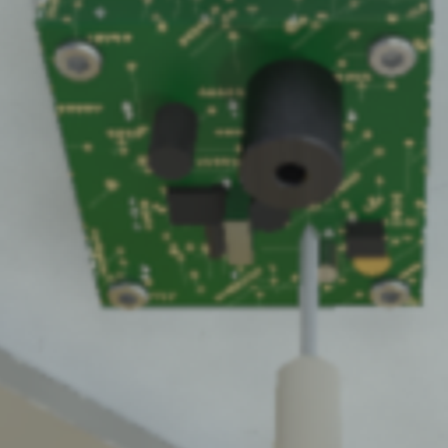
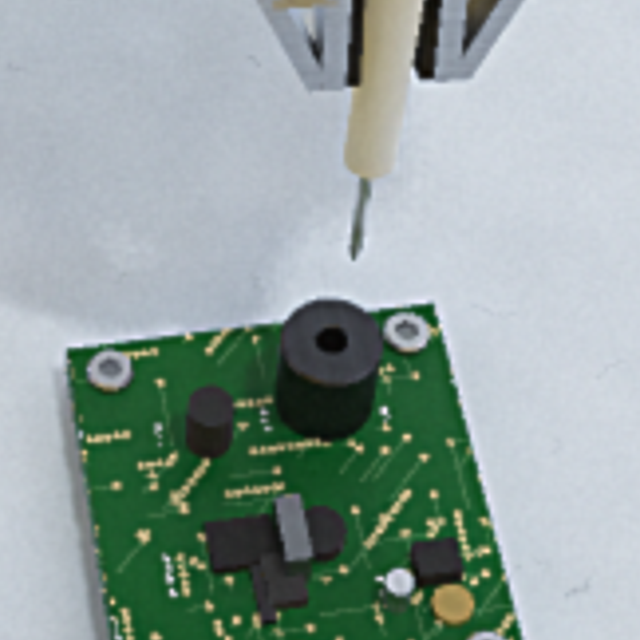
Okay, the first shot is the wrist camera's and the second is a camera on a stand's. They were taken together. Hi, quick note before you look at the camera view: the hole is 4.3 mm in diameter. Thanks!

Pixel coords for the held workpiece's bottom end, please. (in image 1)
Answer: (309, 224)

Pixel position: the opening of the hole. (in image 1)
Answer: (290, 175)

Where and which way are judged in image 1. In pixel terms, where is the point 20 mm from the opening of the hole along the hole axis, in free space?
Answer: (285, 298)

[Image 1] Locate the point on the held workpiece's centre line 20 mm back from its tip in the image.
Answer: (308, 361)

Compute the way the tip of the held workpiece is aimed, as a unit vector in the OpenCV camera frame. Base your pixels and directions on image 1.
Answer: [0.00, -0.61, 0.79]

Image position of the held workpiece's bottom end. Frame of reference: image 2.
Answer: (353, 261)

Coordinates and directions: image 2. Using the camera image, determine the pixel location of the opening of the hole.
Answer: (331, 339)

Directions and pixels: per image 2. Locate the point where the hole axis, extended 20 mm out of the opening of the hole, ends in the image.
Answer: (343, 256)

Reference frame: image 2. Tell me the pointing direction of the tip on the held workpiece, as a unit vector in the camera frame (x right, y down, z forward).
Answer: [-0.04, 0.63, 0.77]

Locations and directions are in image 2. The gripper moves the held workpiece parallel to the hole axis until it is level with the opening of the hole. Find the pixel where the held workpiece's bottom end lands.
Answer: (346, 311)

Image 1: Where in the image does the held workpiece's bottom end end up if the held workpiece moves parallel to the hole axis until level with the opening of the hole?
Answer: (311, 151)

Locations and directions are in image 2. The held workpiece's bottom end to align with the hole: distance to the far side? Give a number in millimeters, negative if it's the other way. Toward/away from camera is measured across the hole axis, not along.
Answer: -4.8

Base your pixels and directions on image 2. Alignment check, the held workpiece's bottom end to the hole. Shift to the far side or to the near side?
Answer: near side

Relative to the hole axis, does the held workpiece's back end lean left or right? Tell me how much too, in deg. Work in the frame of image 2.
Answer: 0°

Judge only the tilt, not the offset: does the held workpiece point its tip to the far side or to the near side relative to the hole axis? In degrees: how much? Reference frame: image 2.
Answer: 2° to the near side
